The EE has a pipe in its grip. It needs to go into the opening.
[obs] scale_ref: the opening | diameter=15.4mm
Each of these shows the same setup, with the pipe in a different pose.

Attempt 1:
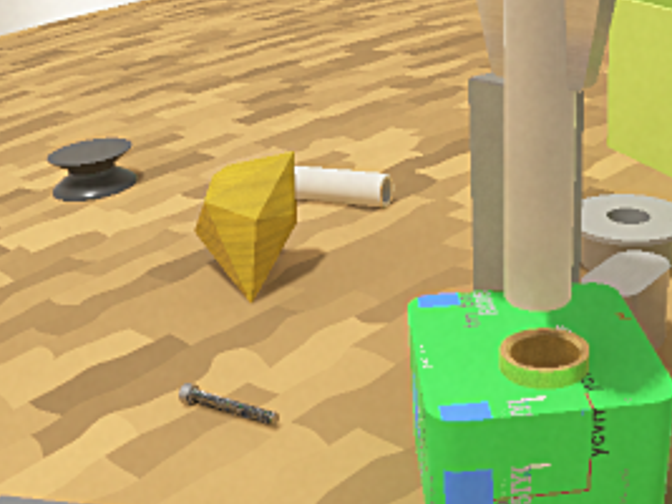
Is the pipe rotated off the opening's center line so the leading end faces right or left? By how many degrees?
left, 0.5°

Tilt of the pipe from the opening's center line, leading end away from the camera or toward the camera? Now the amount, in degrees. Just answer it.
away, 1.6°

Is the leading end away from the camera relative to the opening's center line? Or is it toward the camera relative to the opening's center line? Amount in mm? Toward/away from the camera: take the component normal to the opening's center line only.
away, 2.7 mm

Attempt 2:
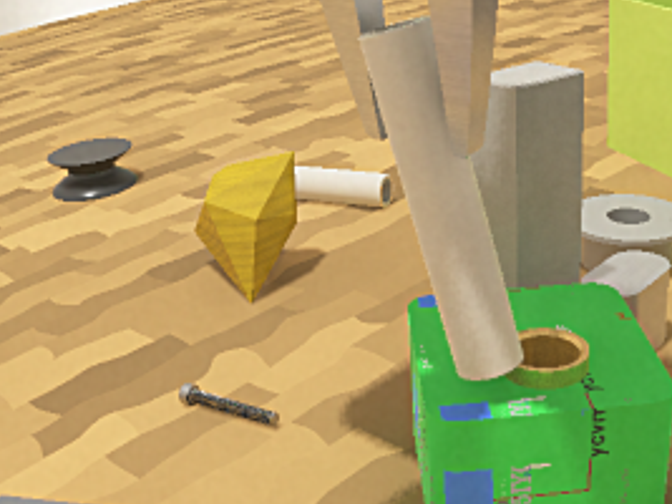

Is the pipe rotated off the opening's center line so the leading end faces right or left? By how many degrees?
right, 13.6°

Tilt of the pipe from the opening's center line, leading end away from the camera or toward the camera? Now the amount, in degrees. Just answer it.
toward, 4.1°

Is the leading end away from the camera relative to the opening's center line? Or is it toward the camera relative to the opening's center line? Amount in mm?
toward, 10.5 mm
